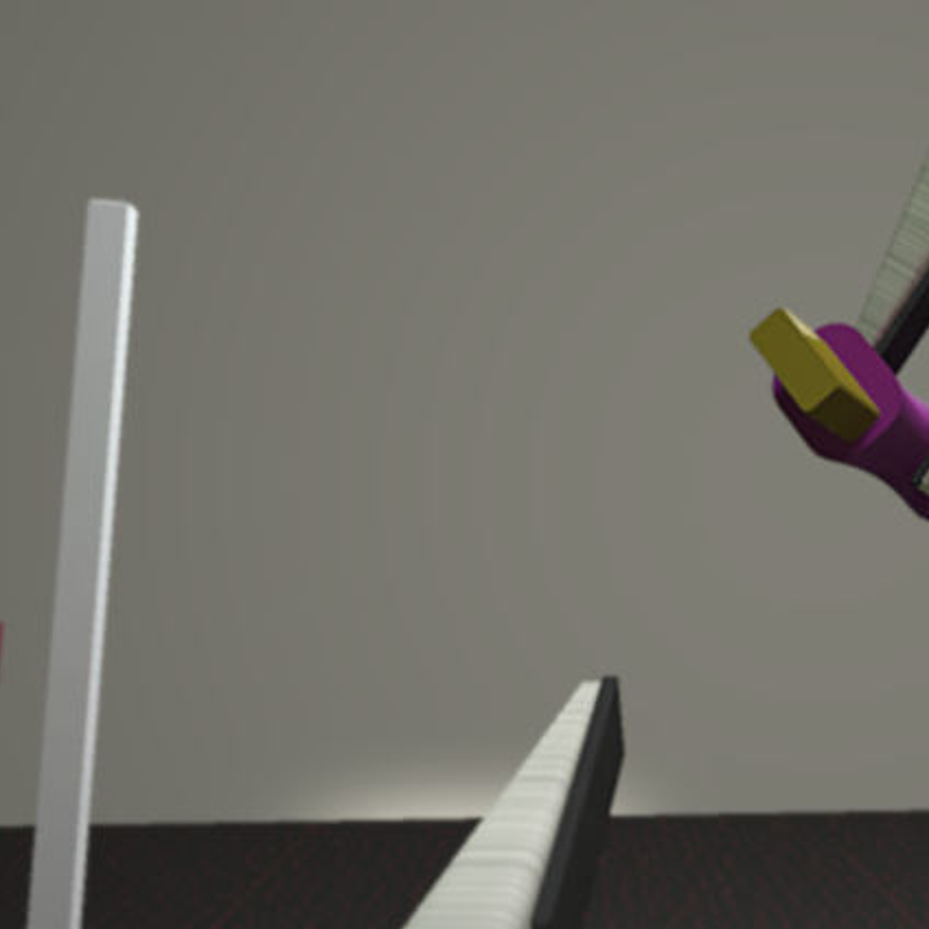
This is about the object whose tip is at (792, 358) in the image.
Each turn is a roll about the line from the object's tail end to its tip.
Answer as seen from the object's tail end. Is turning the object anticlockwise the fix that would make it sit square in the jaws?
no
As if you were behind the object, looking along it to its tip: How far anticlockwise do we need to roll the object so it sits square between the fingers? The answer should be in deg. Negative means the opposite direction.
-16
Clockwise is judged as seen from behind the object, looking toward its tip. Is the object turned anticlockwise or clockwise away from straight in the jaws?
anticlockwise
